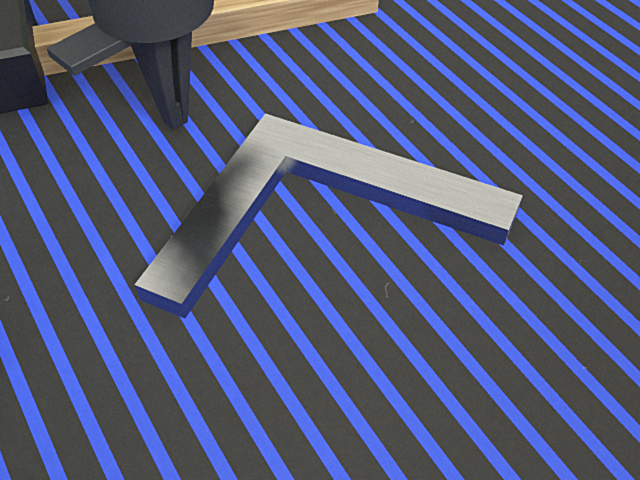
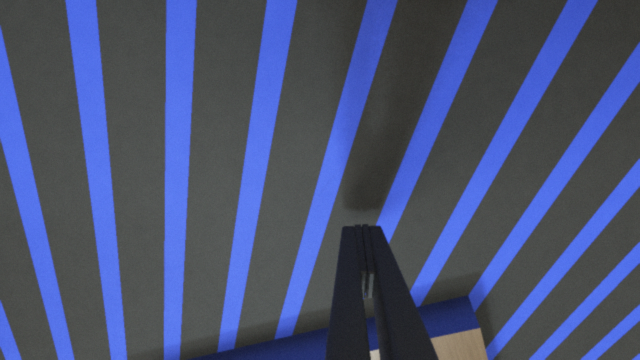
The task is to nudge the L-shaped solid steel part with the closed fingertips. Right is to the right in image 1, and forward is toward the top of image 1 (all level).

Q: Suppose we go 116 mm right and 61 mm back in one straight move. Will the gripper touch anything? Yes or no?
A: Yes
